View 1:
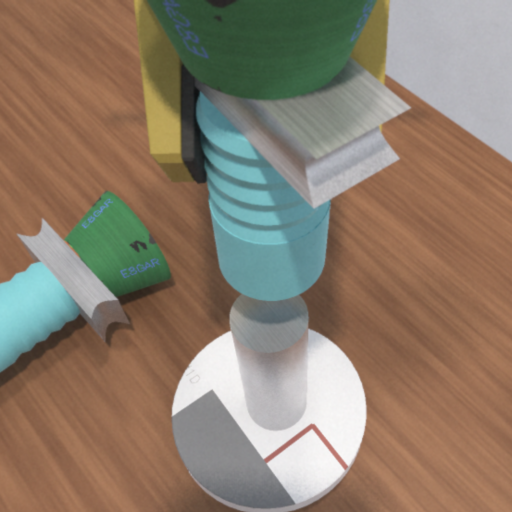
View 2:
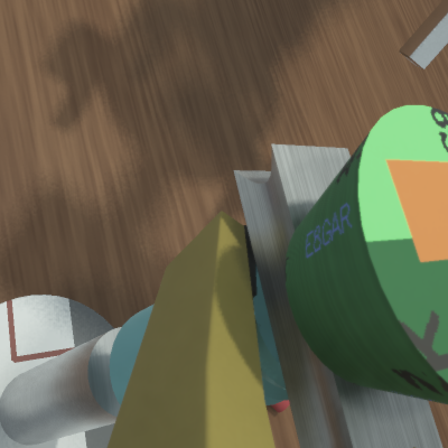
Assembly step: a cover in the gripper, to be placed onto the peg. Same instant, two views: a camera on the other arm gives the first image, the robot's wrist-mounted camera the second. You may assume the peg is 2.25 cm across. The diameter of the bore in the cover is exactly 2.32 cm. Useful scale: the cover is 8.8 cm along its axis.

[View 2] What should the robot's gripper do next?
Move the cover 2 mm toward the top of the picture and 4 mm further from the camera. Then slide it straight on.
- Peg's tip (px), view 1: [269, 316]
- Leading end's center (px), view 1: [272, 255]
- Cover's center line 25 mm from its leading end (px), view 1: [270, 191]
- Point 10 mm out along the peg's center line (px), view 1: [267, 298]
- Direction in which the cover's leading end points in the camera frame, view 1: [-0.05, 0.55, 0.83]
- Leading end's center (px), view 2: [163, 367]
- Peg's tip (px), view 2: [128, 371]
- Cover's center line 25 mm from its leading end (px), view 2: [224, 343]
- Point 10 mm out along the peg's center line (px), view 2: [147, 363]
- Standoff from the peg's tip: 24 mm
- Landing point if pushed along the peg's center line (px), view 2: [115, 384]
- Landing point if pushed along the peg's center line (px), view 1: [275, 303]
